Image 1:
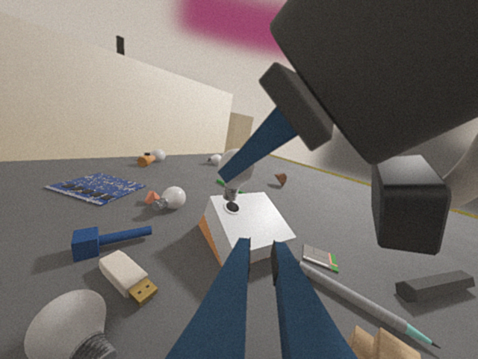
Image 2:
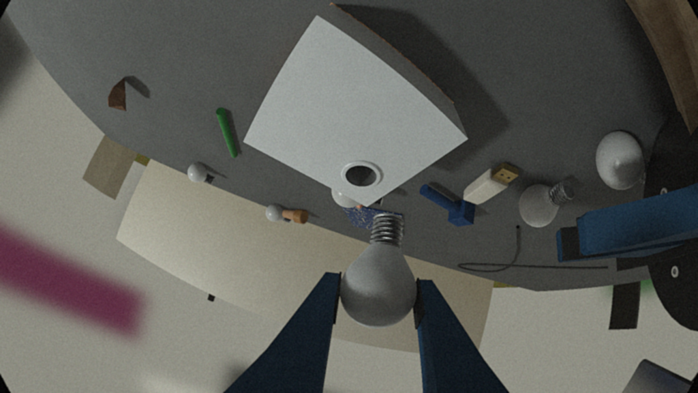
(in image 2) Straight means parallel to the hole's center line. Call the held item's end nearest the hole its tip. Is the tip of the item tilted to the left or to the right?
The tip is tilted to the right.
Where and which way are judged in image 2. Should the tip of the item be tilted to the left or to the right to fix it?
The tip should be tilted to the left.
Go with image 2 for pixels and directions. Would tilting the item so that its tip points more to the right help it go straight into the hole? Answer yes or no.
no
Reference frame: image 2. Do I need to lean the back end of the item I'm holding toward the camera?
Yes.
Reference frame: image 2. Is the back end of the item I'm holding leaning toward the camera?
No.
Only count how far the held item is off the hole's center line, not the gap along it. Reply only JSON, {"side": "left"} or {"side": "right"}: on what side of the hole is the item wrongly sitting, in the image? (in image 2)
{"side": "right"}
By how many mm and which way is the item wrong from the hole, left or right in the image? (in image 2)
11.8 mm right
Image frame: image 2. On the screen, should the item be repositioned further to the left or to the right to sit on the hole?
It should be repositioned further to the left.
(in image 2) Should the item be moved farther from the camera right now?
No
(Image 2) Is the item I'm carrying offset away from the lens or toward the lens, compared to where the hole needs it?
It's offset away from the lens.
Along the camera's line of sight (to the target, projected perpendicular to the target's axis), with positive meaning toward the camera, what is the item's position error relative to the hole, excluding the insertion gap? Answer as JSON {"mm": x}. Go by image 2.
{"mm": -3.9}
